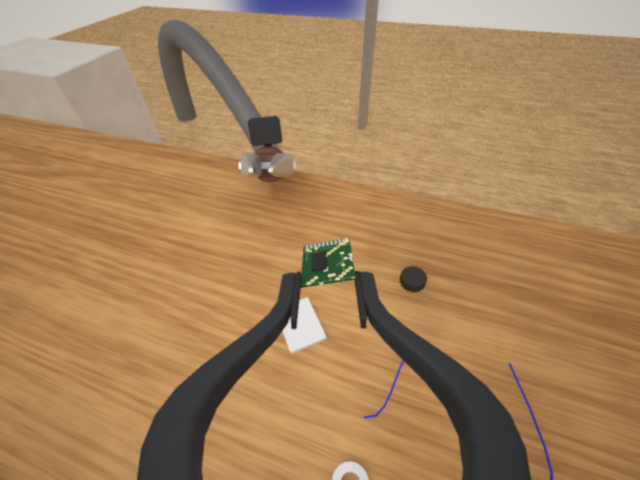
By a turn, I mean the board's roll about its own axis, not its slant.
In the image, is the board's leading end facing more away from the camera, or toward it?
Away

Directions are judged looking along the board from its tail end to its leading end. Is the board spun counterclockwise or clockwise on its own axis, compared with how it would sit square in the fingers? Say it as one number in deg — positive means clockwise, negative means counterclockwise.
-10
